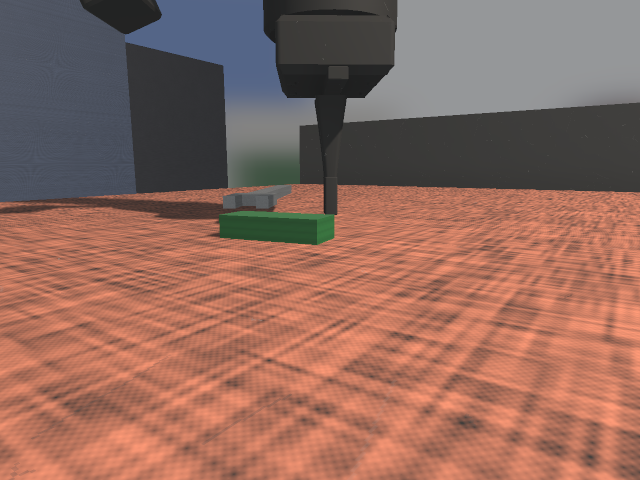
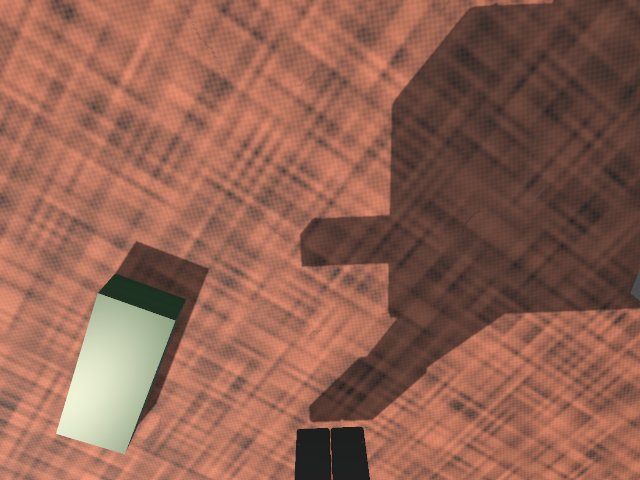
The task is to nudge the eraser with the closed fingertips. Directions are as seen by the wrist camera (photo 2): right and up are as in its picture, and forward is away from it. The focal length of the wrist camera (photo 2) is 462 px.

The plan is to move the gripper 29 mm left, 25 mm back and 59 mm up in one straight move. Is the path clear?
Yes
